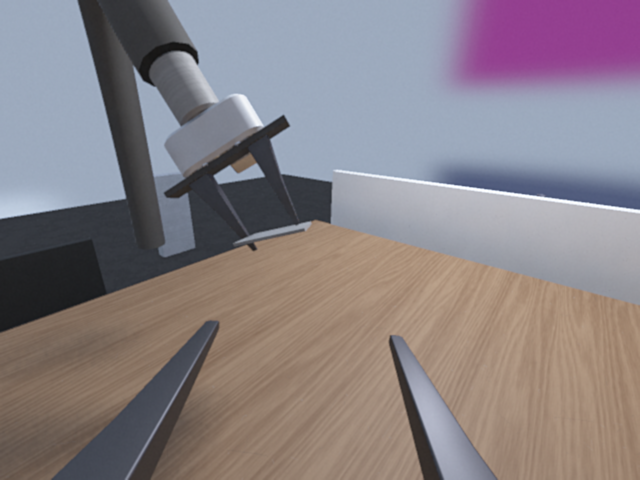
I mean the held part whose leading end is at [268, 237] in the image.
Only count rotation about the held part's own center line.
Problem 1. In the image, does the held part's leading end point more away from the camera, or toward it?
toward
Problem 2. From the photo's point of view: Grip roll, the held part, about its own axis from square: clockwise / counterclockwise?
clockwise
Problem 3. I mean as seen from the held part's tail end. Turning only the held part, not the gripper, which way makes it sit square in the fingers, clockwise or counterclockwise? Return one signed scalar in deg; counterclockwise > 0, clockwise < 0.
-19
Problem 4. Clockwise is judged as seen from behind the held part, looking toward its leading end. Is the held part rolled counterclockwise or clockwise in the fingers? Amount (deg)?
19° counterclockwise
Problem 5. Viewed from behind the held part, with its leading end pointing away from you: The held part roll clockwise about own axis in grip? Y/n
no
